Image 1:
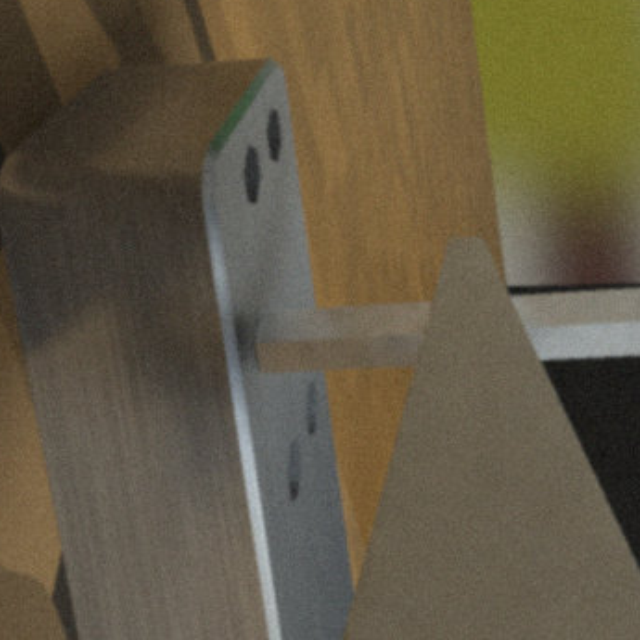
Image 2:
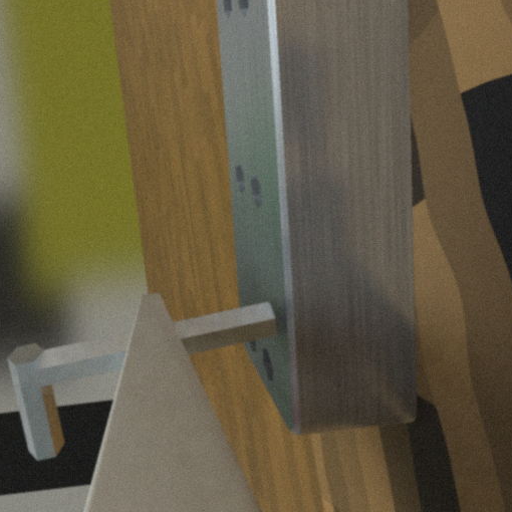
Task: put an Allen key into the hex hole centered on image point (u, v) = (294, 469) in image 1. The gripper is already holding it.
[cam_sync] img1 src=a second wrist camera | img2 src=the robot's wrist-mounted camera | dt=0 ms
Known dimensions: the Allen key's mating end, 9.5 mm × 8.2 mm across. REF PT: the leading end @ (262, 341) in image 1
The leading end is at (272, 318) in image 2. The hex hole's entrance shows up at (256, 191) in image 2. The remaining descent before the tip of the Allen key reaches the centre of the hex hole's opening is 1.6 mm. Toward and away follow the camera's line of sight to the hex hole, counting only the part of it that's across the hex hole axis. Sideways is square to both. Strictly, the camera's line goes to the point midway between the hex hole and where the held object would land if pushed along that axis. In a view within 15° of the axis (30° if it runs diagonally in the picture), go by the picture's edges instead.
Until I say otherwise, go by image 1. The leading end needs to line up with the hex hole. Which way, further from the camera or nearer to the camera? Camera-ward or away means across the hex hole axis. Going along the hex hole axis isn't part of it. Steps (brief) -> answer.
Image 1: leading end at (262, 341), hex hole at (294, 469)
Image 2: leading end at (272, 318), hex hole at (256, 191)
Let g be the gap along the axis, d the offset away from image 1's camera, and s the offset downward in image 1
s ≈ -17.8 mm
In image 1 it looks -5.2 mm out along the axis: 0.97 g + 0.23 d + 0.01 s = -5.2
In image 2 it looks 32.8 mm across the axis (down is positive): -0.81 d - 0.59 s = 32.8
Solving: g = 1.4 mm, d = -27.5 mm
Answer: Further
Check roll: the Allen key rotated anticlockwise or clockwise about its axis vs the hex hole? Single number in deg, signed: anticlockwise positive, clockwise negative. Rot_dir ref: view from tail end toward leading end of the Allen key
-1
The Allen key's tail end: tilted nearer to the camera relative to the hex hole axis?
Yes
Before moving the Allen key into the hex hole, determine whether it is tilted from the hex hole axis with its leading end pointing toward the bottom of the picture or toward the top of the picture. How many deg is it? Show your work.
Leading end at (262, 341)
50 mm back along its center line: (612, 322)
If it were straight, that would be at (613, 335)
The difference has a component of 11.1 px toward the top of the picture
At about 7.89 px/mm, that's 11.1 / 7.89 = 1.4 mm
Its tail end leans asin(1.4 / 50) = 2° that way, so its leading end points toward the bottom of the picture
Answer: Down, 2°
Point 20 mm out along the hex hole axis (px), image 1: (416, 469)
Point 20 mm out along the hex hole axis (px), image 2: (183, 200)
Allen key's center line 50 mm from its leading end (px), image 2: (83, 359)
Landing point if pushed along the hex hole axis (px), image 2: (278, 317)
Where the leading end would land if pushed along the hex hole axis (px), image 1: (251, 342)
